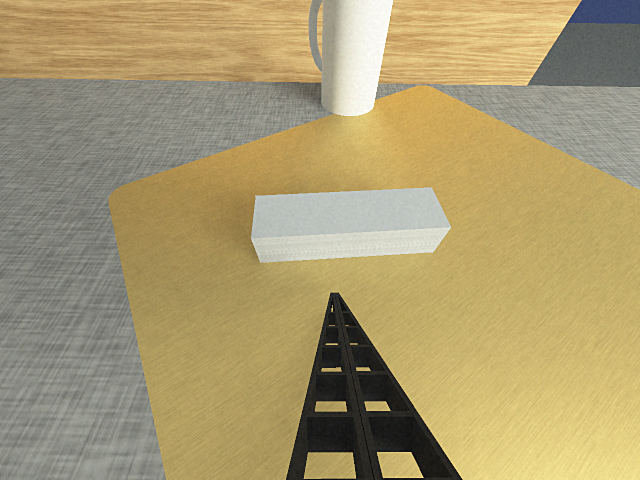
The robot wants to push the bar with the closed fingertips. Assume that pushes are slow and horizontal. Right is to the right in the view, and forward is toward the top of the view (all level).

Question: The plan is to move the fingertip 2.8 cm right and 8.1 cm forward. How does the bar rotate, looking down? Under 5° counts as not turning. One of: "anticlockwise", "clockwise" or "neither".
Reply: anticlockwise
